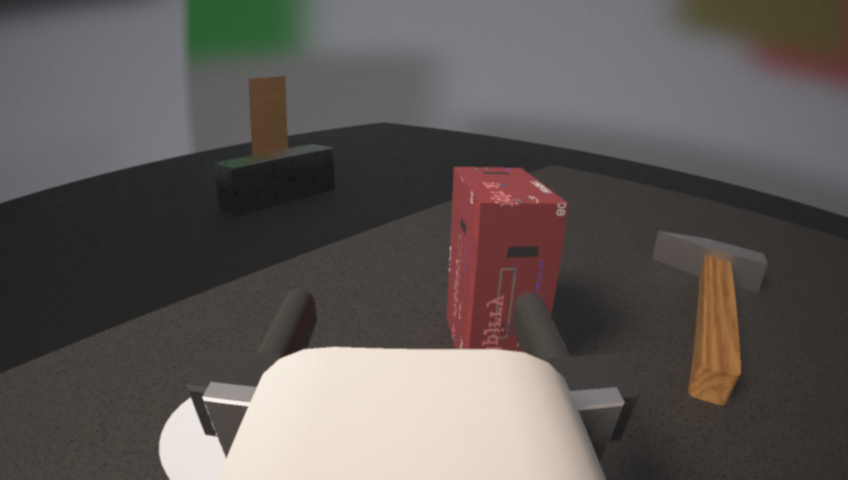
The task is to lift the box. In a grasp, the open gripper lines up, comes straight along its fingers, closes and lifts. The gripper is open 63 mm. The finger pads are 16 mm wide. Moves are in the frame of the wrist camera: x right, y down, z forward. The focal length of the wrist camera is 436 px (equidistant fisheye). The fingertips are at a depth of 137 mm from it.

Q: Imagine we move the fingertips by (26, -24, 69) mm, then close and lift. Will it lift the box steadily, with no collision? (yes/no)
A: no

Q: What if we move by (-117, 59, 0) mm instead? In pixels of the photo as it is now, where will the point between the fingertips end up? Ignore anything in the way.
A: (131, 438)

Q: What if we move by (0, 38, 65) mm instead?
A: (417, 366)

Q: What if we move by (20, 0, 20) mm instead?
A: (469, 301)

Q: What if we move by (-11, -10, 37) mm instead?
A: (389, 270)
